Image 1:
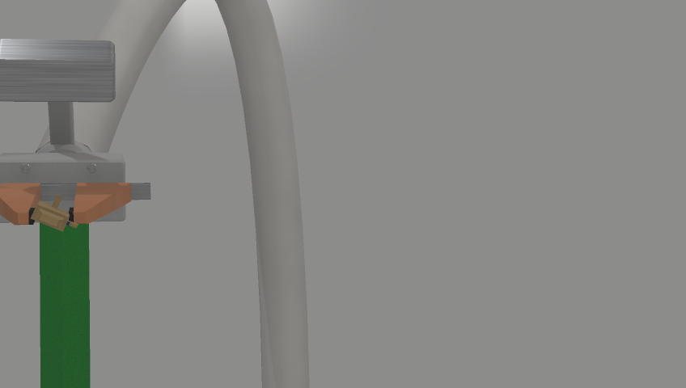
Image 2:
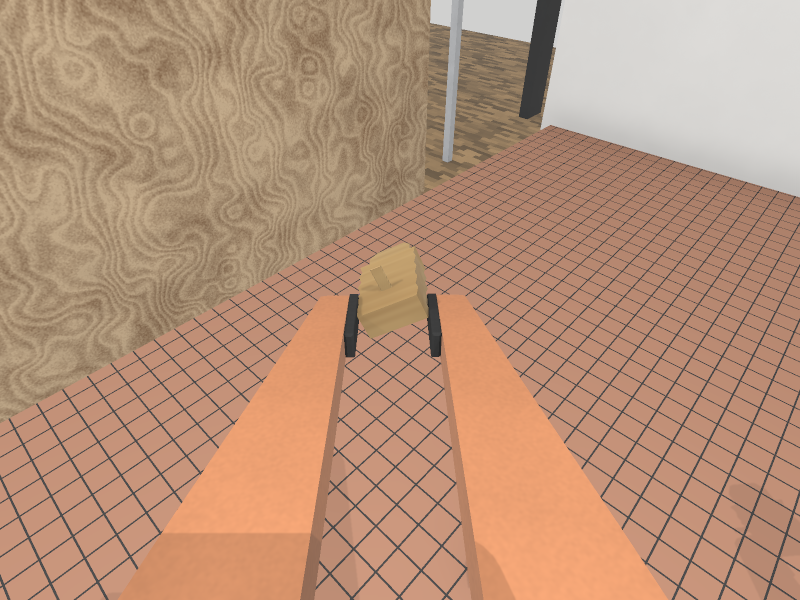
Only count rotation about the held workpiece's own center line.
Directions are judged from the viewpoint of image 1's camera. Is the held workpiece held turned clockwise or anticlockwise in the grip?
Clockwise
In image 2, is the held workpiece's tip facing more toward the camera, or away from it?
Away
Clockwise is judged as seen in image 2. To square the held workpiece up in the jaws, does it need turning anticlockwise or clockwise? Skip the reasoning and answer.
Clockwise
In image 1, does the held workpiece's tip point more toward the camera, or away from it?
Toward
